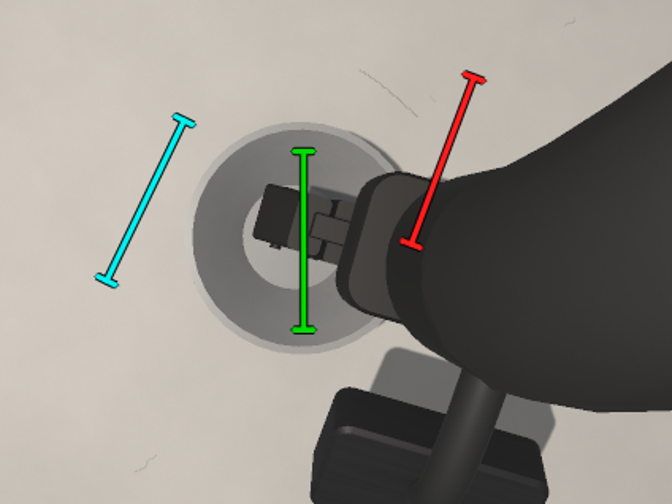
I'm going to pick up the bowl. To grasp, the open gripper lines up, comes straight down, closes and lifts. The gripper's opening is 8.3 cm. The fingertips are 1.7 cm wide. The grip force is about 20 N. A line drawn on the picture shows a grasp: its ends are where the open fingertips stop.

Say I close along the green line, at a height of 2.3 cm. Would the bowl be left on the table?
Yes.
